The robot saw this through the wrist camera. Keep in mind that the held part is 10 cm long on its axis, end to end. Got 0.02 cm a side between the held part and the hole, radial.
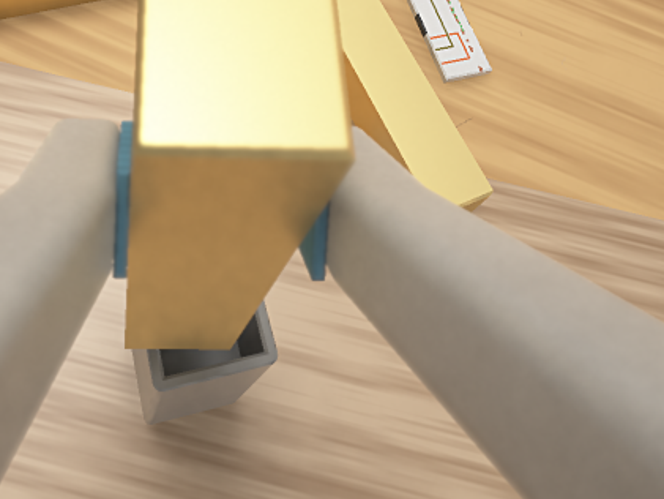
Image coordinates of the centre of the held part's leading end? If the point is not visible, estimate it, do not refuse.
(177, 294)

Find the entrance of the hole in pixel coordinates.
(203, 309)

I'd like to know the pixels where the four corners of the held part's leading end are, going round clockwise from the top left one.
(132, 245), (223, 247), (225, 345), (128, 344)

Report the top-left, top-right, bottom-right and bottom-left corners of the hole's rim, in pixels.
(144, 269), (239, 248), (265, 351), (164, 376)

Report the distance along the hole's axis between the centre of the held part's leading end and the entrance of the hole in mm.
Can't tell exactly from nearly end-on: about 0 to 13 mm. A side view would help.

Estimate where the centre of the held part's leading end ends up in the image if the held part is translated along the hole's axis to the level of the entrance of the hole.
(175, 302)

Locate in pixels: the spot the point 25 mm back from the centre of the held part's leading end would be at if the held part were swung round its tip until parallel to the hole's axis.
(186, 260)

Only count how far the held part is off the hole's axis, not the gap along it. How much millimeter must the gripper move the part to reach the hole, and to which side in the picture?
5.7 mm to the right

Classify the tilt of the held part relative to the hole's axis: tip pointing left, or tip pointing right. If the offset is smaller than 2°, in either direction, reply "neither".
neither

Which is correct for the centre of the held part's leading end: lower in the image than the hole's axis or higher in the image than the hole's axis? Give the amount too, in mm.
1.2 mm higher

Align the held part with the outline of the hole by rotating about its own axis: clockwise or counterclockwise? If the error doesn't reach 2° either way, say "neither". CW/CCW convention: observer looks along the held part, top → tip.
counterclockwise

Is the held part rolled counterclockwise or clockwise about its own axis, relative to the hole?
clockwise
